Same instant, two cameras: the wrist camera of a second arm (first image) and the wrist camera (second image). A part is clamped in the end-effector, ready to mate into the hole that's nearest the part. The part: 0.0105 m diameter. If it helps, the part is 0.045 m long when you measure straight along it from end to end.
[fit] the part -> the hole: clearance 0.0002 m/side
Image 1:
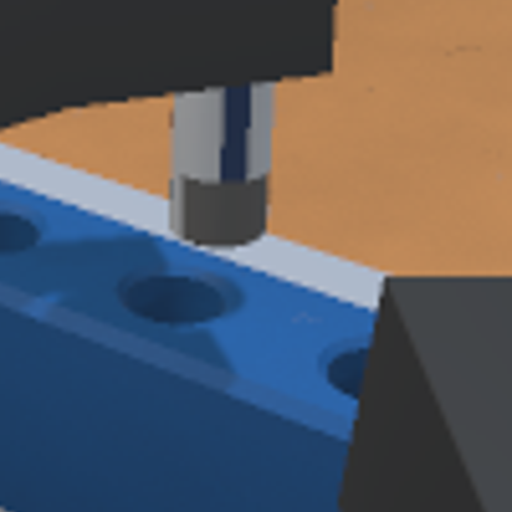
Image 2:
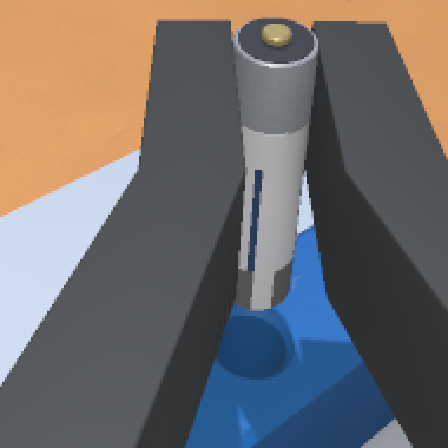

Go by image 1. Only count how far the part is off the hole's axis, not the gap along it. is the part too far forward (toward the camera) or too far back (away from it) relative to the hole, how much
too far back, 2 mm

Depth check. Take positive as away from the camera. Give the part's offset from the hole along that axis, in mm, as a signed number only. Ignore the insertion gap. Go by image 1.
+2

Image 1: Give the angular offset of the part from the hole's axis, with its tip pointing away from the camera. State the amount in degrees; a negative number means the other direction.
-4

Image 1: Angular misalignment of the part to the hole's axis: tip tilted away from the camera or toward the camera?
Toward

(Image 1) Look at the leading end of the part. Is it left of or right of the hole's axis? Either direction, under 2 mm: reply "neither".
Right
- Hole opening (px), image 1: (175, 293)
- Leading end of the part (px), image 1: (217, 229)
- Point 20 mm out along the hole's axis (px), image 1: (186, 132)
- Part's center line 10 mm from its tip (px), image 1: (221, 145)
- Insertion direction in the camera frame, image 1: [0.04, 0.88, 0.48]
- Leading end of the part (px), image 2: (254, 282)
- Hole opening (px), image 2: (250, 341)
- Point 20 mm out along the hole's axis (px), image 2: (270, 245)
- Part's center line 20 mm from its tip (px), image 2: (263, 182)
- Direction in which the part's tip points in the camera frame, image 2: [0.00, 0.84, 0.54]
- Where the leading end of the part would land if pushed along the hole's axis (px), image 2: (247, 316)
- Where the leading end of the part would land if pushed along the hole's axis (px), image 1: (212, 288)

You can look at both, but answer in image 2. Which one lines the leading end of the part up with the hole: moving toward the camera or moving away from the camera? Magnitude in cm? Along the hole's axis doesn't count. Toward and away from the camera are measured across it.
Toward, 0.4 cm

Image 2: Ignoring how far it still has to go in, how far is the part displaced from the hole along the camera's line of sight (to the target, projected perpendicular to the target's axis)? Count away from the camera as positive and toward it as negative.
+4 mm
